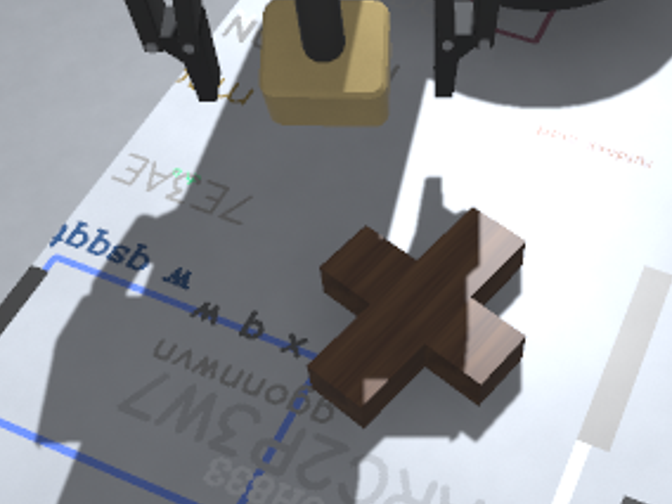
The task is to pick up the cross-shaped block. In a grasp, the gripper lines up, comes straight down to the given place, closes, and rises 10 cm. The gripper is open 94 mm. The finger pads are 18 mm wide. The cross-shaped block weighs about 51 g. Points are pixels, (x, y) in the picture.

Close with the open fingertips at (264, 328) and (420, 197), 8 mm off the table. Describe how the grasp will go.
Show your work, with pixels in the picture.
Way in: clear.
The fingers overlap it by 11 mm from their tips.
Width at the pads: 28 mm
Once gripped, the pads press on it head-on.
Weight: about 51 g
Center of mass: (420, 313), 40 mm horizontally from the middle of where it's gripped
The pads can hold that.
Answer: It's held firmly, and lifts cleanly.
